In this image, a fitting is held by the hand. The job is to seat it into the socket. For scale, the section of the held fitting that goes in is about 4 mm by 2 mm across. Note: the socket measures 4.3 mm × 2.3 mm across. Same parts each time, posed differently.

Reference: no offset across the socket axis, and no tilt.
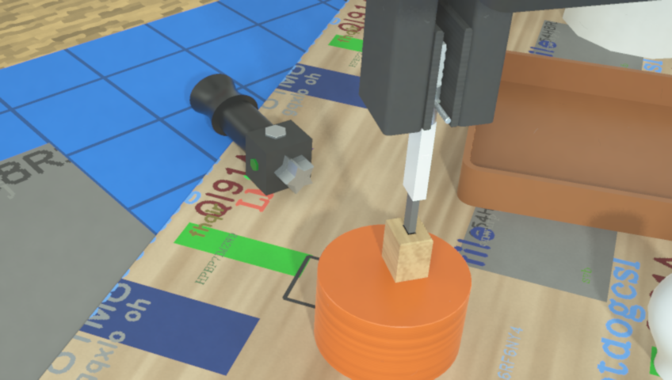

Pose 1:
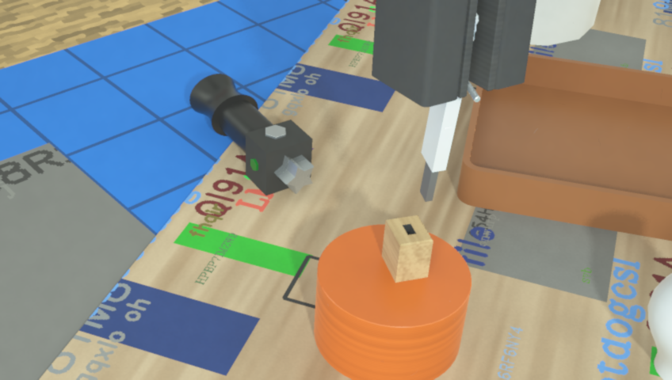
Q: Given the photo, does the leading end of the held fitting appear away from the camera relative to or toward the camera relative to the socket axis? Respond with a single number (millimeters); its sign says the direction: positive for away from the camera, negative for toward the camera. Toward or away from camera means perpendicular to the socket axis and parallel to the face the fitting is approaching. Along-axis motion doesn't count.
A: -5
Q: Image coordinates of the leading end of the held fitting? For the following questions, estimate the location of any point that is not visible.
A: [426, 196]
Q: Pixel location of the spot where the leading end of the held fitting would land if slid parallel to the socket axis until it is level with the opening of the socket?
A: [419, 241]
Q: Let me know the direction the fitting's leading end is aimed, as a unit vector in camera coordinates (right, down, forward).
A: [-0.08, 0.71, 0.70]

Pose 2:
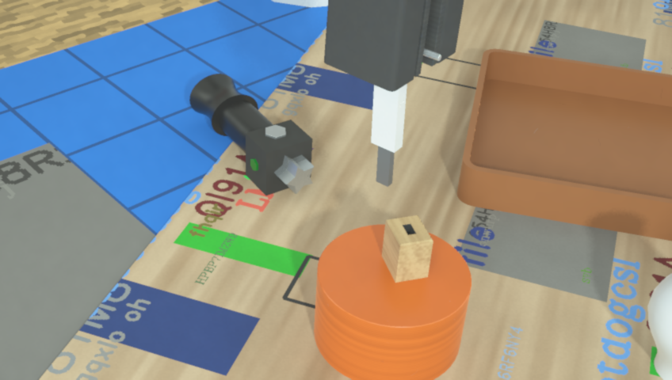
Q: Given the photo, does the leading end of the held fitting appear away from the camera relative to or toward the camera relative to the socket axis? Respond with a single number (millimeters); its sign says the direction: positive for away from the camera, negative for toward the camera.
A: 4
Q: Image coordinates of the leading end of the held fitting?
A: [384, 182]
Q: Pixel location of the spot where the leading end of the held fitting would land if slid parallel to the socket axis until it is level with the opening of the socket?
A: [380, 216]
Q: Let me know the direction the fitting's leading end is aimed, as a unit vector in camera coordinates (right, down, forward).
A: [-0.02, 0.80, 0.60]

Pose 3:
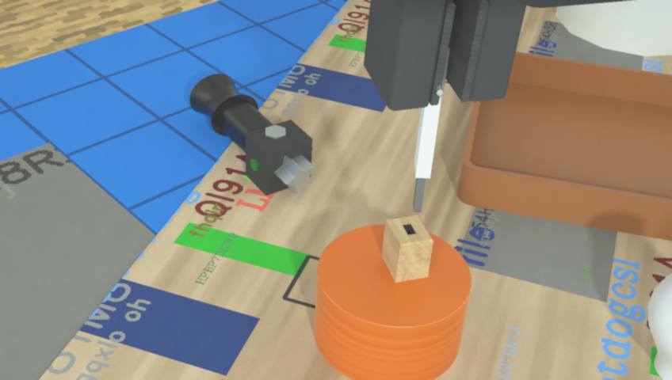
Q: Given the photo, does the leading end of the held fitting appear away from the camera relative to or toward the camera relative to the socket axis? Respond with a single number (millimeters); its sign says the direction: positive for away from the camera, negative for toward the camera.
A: -4
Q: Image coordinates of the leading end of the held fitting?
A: [416, 208]
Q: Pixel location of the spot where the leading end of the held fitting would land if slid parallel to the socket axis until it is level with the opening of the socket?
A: [412, 238]
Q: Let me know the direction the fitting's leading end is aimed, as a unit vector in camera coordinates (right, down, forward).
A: [-0.05, 0.80, 0.59]

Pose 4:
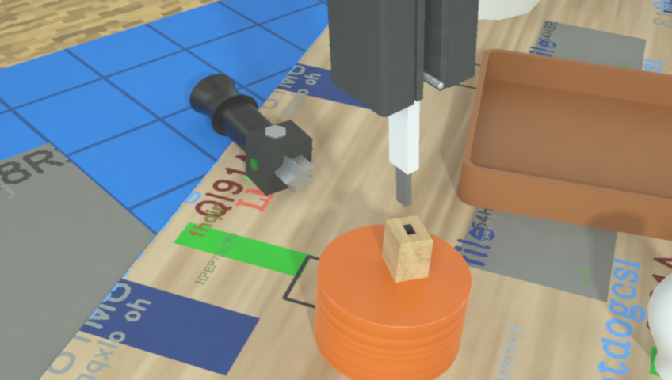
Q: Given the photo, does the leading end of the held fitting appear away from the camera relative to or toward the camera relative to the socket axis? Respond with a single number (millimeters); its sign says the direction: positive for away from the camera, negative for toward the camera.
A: -1
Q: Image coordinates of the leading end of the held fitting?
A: [403, 202]
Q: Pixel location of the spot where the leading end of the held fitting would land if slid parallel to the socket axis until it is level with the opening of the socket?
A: [400, 231]
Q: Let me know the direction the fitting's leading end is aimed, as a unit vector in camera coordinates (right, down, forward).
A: [0.05, 0.78, 0.62]

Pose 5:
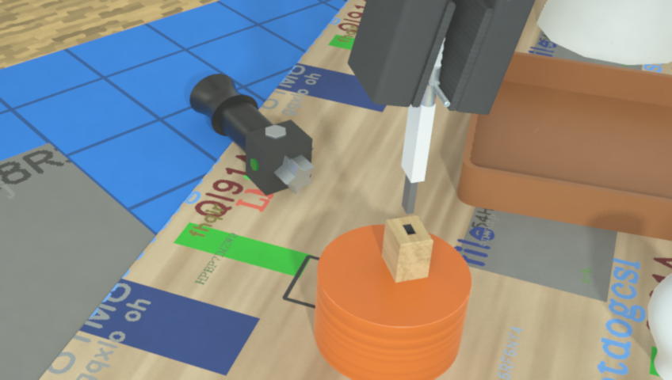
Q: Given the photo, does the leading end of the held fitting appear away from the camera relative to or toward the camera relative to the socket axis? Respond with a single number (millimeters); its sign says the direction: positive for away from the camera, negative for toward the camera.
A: 0
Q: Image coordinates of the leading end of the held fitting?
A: [407, 209]
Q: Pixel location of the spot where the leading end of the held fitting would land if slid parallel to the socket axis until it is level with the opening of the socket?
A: [405, 228]
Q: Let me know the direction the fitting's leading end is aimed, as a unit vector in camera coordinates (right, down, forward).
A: [-0.06, 0.77, 0.63]

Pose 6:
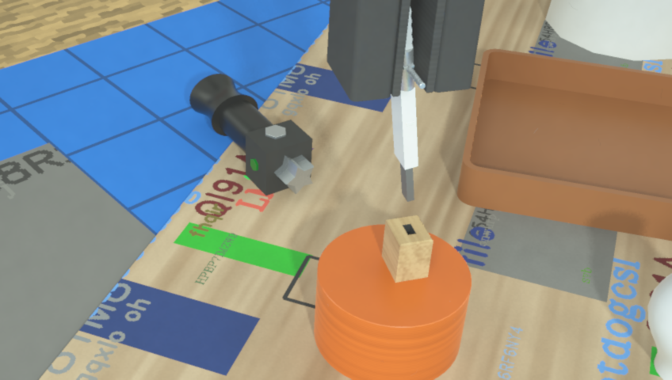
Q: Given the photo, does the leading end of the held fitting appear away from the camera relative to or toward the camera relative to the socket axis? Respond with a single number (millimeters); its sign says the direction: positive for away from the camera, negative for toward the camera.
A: -1
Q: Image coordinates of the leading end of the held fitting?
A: [408, 196]
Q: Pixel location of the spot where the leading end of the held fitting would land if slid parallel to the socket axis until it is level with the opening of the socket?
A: [403, 230]
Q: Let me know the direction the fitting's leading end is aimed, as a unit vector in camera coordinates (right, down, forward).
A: [0.09, 0.77, 0.63]

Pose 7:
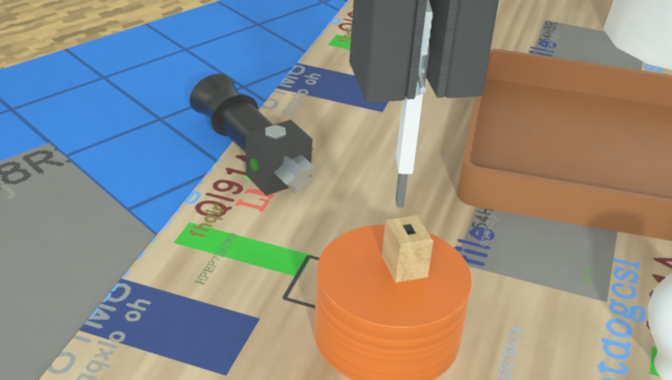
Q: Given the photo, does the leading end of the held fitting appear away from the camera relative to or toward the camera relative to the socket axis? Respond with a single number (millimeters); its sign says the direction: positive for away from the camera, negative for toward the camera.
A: 0
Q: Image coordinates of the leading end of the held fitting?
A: [399, 203]
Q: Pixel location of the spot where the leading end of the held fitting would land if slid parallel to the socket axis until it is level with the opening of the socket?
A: [396, 227]
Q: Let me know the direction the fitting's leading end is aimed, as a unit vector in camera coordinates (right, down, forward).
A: [-0.05, 0.80, 0.60]
